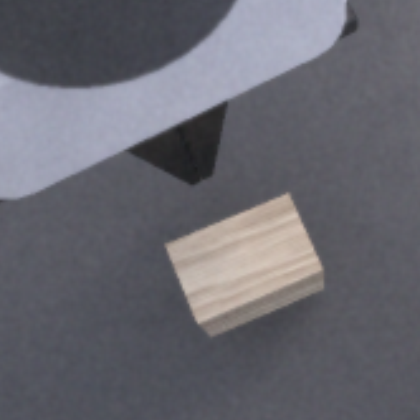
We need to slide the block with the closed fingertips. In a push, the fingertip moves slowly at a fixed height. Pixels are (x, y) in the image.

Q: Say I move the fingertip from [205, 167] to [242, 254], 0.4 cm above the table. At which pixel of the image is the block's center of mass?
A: [248, 268]

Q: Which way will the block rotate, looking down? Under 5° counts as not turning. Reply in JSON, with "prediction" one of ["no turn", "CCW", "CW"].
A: {"prediction": "no turn"}
